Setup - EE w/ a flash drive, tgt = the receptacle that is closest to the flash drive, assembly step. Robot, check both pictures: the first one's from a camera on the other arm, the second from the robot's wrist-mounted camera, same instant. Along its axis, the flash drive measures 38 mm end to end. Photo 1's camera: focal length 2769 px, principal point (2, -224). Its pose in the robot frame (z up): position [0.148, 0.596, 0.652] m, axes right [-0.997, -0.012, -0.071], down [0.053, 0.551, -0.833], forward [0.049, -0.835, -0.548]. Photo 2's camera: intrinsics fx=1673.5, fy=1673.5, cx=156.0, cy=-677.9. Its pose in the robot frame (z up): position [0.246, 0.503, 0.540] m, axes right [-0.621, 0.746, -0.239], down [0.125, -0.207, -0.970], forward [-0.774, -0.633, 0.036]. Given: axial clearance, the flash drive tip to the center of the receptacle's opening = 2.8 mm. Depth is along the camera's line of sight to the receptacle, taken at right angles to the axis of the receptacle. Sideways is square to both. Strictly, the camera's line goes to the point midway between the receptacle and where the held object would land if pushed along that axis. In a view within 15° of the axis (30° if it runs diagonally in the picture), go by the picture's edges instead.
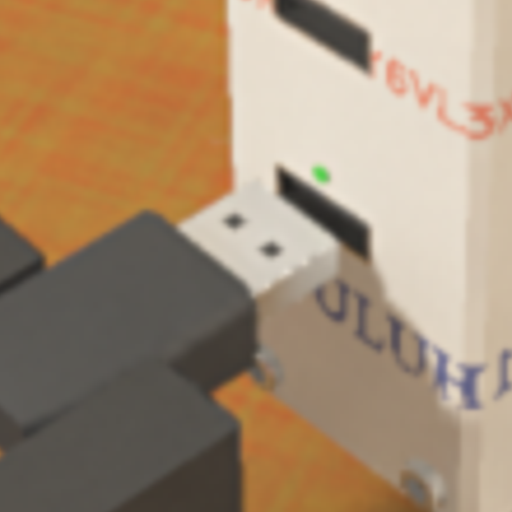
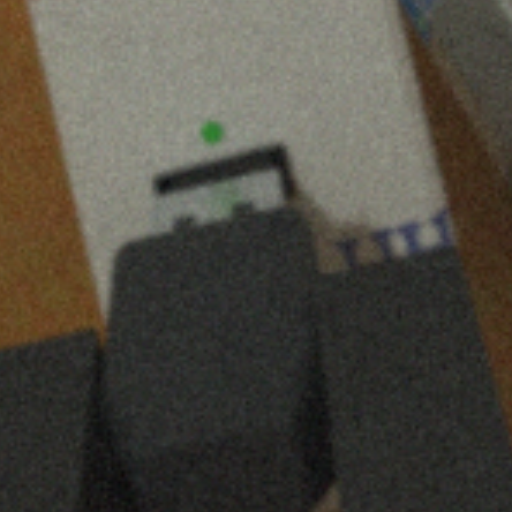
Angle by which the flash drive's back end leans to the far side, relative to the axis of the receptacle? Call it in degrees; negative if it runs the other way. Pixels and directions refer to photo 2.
1.2
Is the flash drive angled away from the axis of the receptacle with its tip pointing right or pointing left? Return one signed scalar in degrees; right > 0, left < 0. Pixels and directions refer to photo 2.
3.1
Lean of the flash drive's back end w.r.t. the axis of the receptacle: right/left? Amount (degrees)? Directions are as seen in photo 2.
3.1° left
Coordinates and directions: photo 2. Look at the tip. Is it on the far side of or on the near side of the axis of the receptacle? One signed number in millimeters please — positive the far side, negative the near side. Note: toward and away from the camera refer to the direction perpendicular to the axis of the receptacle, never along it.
0
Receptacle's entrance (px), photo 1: (323, 213)
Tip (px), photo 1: (297, 225)
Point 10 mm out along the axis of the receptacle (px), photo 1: (250, 263)
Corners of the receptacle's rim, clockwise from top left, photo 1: (278, 165), (369, 225), (369, 262), (278, 201)
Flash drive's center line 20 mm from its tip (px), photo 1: (138, 324)
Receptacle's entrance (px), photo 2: (225, 187)
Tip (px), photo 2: (219, 206)
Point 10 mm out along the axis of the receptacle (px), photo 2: (232, 241)
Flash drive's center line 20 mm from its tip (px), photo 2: (221, 337)
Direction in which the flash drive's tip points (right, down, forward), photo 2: [0.03, 0.01, 1.00]
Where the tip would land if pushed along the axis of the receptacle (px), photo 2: (217, 192)
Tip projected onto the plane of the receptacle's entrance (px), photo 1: (317, 211)
